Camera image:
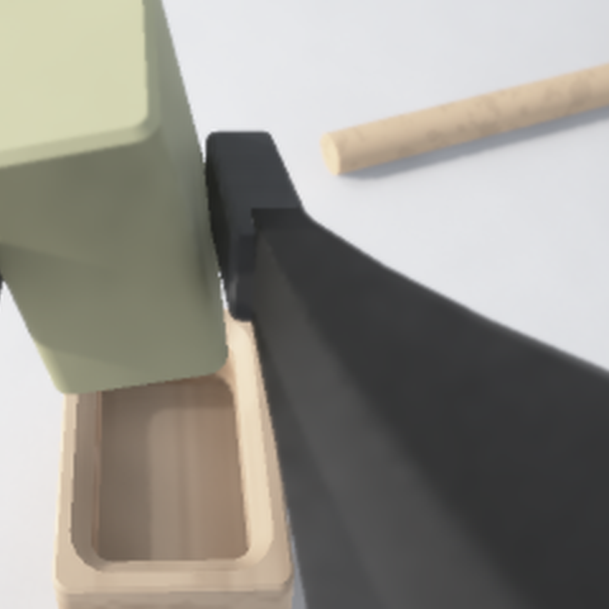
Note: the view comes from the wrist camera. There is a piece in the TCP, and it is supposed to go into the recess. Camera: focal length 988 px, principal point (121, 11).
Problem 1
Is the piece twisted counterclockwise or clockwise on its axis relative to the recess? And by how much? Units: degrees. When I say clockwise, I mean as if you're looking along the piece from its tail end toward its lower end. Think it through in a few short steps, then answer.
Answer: Across its lower end, its midline runs from (67, 286) to (211, 263)
Matched to the recess, that would run from (67, 285) to (211, 264)
So it's rolled about 1° counterclockwise
Answer: 1° counterclockwise

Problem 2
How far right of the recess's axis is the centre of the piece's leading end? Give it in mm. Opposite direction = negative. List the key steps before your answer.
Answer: Lower end at (138, 275), recess at (168, 431)
Gap along the axis ≈ 24.3 mm
Pushed straight in, it lands at (148, 419)
Its miss has a component of 19.3 px left
Scale that way ≈ 9.06 px/mm
Offset = 19.3 / 9.06 = 2.1 mm
Answer: -2.1

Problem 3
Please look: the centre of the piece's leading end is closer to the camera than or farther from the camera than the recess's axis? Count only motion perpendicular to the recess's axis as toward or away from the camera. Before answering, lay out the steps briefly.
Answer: Lower end at (138, 275), recess at (168, 431)
Gap along the axis ≈ 24.3 mm
Pushed straight in, it lands at (148, 419)
Its miss has a component of 13.7 px farther from the camera
Scale that way ≈ 8.37 px/mm
Offset = 13.7 / 8.37 = 1.6 mm
Answer: farther

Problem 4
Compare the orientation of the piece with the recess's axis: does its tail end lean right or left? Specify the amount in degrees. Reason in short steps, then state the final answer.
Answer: Lower end at (138, 275)
20 mm back along its center line: (86, 125)
If it were straight, that would be at (128, 120)
The difference has a component of 42.6 px left
At about 11.75 px/mm, that's 42.6 / 11.75 = 3.6 mm
Its tail end leans asin(3.6 / 20) = 10° that way, so its lower end points right
Answer: 10° left

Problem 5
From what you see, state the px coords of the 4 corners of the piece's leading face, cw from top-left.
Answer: (71, 198), (202, 175), (222, 369), (62, 393)

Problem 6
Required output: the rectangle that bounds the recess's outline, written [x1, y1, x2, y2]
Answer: [89, 331, 255, 552]

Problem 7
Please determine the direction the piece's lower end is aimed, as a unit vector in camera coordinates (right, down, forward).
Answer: [0.23, 0.79, 0.57]

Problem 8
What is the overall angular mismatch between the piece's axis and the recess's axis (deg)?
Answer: 10
